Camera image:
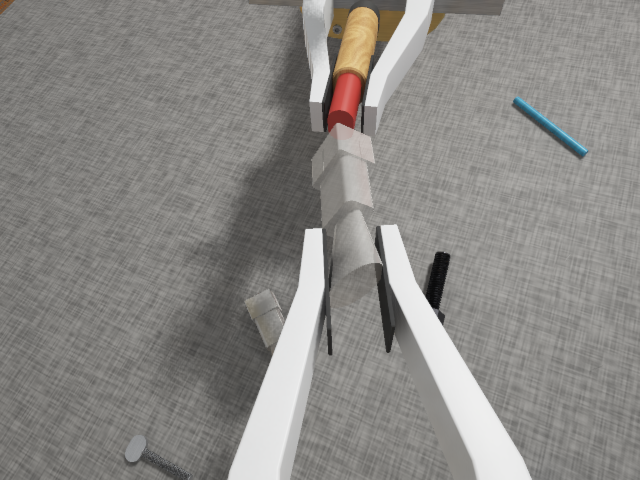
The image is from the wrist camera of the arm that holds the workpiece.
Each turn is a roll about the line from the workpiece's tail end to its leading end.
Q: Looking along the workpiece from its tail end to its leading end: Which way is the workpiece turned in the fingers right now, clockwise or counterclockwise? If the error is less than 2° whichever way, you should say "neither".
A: Clockwise
